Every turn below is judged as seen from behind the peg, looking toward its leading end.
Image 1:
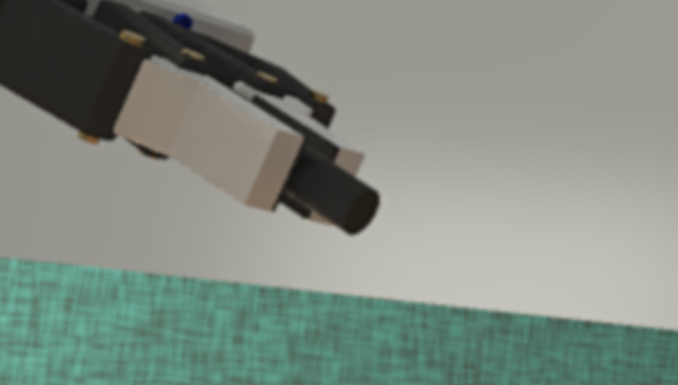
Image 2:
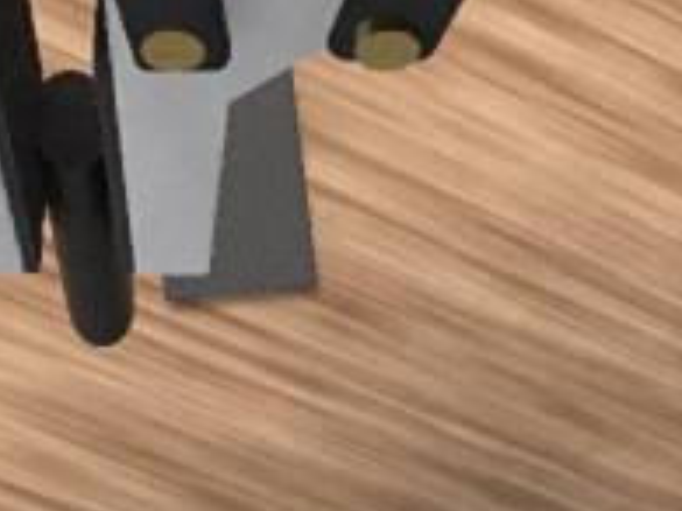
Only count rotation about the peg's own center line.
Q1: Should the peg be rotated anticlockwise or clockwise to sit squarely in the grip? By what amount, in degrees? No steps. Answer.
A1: clockwise, 8°
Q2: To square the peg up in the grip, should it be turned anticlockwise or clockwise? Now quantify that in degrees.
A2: clockwise, 8°
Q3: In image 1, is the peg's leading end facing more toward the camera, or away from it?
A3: toward
